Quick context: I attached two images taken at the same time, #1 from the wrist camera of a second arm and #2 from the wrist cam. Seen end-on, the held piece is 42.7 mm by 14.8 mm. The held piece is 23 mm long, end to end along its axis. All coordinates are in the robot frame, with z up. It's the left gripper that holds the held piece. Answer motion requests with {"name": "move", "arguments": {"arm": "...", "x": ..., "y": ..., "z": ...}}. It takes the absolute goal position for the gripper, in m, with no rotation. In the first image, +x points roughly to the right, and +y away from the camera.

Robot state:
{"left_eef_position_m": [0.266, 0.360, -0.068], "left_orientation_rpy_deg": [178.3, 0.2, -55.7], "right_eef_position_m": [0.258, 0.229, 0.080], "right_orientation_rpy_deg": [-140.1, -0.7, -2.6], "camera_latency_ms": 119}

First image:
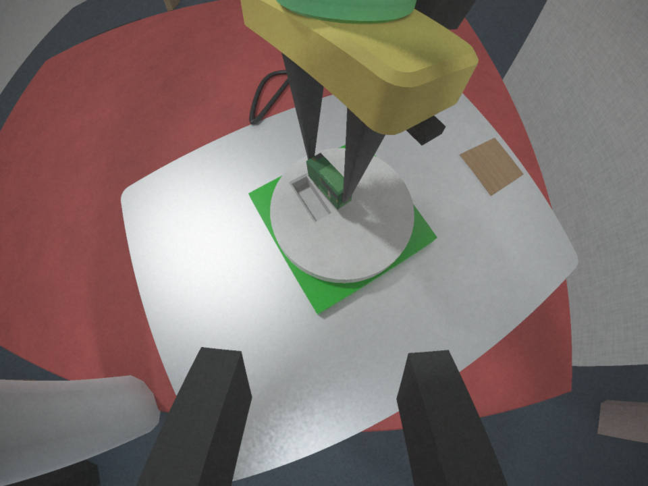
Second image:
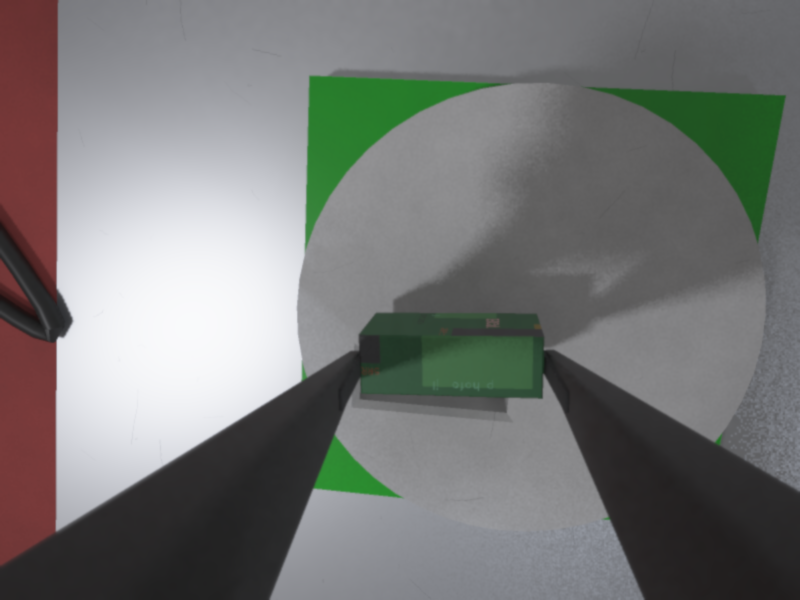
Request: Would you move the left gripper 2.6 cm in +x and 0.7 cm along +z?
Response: {"name": "move", "arguments": {"arm": "left", "x": 0.292, "y": 0.360, "z": -0.061}}
